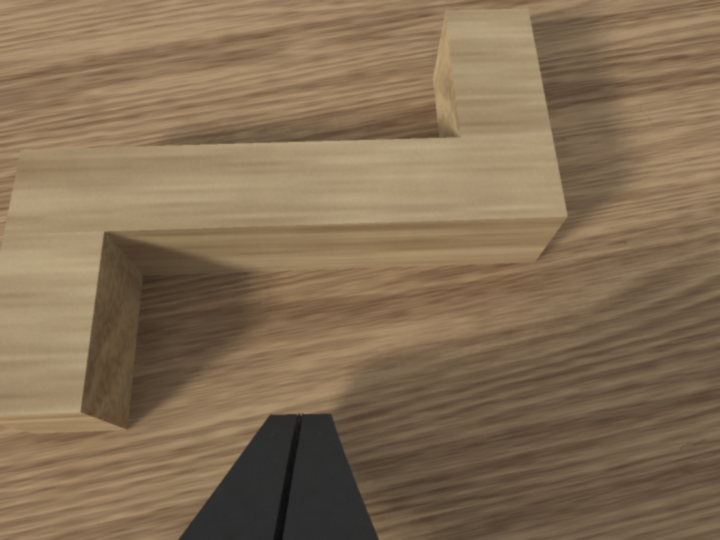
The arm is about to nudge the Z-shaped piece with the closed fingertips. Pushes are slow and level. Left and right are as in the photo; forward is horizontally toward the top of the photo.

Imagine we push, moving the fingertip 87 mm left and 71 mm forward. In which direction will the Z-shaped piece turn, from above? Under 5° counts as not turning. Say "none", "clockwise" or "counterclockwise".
clockwise

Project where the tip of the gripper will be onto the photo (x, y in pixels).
(12, 188)

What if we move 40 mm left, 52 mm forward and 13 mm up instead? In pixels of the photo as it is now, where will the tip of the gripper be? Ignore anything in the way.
(154, 227)
